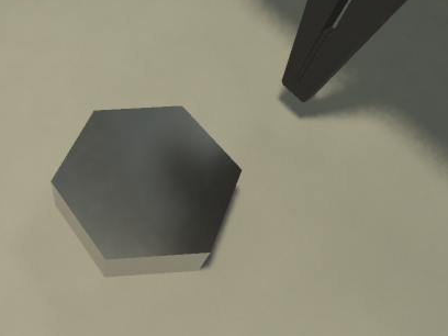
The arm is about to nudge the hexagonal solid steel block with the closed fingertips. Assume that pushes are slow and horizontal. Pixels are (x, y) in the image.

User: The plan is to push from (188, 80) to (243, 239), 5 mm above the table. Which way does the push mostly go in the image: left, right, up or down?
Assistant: down

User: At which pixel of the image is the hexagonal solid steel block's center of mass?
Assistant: (144, 188)

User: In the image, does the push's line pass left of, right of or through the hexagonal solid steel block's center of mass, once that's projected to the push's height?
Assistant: Right of it

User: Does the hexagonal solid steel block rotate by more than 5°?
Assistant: Yes.
